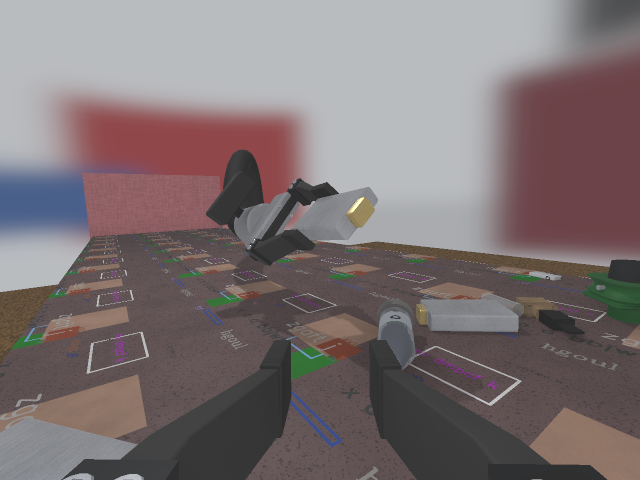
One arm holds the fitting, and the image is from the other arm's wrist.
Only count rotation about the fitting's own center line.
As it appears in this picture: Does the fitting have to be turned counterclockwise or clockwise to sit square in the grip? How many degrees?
counterclockwise, 9°
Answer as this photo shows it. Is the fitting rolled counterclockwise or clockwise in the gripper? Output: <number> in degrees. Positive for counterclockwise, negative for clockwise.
-9
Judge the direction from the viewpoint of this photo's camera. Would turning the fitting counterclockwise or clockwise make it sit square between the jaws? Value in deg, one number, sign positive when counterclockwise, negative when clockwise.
9
